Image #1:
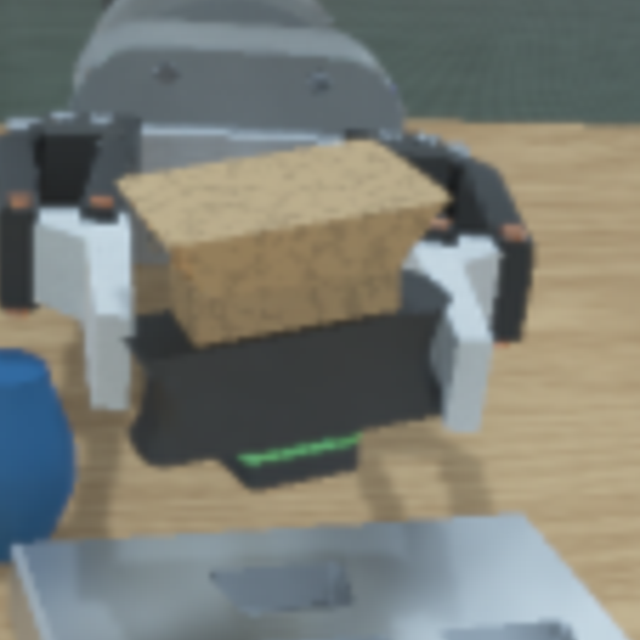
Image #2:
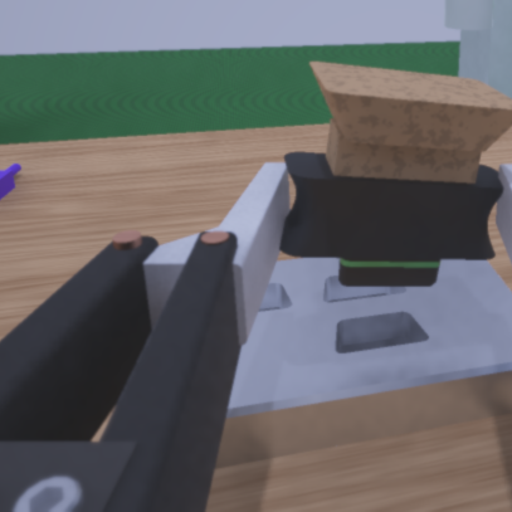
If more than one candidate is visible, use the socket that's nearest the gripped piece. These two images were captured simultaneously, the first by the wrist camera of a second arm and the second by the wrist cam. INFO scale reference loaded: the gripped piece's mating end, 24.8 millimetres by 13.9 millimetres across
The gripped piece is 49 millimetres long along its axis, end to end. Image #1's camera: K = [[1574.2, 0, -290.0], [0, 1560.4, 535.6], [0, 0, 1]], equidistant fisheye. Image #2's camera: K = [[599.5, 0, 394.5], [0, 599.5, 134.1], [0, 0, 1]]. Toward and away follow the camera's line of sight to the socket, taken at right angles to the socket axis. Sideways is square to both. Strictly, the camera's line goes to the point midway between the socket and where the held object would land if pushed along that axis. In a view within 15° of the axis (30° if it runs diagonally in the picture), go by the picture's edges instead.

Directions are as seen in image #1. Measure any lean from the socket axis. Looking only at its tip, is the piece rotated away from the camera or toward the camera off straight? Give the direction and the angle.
Away from the camera, 3.5°
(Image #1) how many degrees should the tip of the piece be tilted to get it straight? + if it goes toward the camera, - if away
+3.5°
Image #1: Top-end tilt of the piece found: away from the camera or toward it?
The top end is tilted 3.5° toward the camera.
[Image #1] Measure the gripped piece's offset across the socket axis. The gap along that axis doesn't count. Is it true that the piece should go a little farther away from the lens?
No
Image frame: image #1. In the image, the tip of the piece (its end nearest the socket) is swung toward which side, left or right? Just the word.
right
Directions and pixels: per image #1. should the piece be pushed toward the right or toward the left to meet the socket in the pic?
toward the right
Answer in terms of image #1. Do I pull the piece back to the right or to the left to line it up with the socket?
right
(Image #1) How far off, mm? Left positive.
1.9 mm
